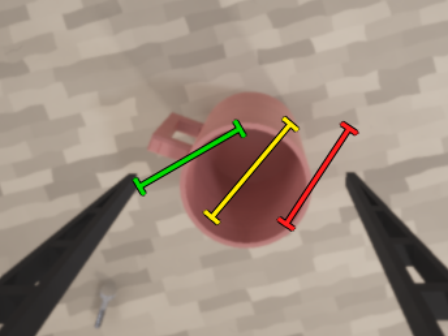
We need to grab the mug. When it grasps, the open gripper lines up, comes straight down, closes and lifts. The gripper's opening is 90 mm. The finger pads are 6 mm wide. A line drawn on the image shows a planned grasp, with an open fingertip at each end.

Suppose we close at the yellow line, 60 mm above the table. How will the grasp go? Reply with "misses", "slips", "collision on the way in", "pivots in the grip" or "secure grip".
secure grip
